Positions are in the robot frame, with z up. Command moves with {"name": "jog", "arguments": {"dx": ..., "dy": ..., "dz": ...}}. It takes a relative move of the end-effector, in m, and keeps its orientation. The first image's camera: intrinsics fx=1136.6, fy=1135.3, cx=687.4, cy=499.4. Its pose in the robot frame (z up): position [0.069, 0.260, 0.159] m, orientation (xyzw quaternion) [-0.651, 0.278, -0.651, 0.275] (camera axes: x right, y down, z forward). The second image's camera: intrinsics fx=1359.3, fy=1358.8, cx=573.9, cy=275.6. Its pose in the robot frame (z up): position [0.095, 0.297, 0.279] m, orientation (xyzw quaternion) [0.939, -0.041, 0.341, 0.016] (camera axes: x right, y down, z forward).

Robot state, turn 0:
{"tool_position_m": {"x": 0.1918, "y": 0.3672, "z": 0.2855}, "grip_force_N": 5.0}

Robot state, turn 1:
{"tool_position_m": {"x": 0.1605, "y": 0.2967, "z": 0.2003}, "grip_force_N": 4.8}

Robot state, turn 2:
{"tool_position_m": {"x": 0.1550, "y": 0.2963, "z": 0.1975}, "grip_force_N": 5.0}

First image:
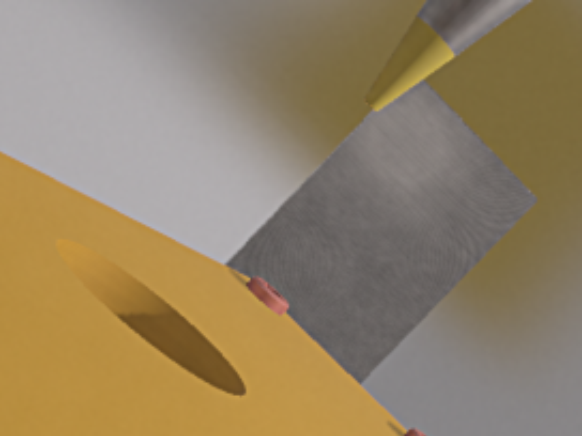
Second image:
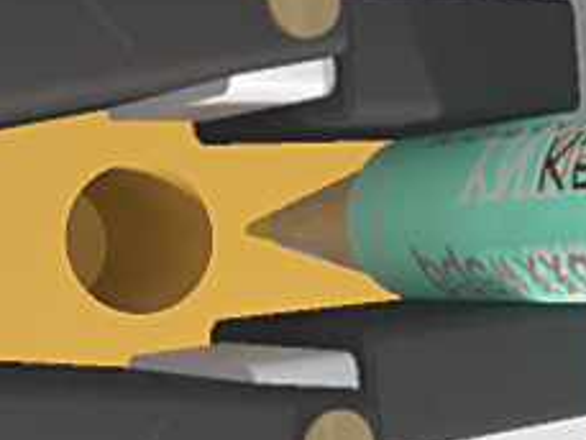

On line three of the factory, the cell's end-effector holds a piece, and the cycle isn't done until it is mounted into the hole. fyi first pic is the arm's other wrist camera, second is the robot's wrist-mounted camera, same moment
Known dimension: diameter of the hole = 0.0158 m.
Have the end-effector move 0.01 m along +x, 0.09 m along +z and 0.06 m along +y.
{"name": "jog", "arguments": {"dx": 0.0100, "dy": 0.0600, "dz": 0.0900}}
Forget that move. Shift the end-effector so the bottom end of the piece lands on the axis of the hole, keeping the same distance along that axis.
{"name": "jog", "arguments": {"dx": -0.0015, "dy": -0.0003, "dz": 0.0000}}
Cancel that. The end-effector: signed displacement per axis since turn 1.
{"x": -0.0055, "y": -0.0004, "z": -0.0028}
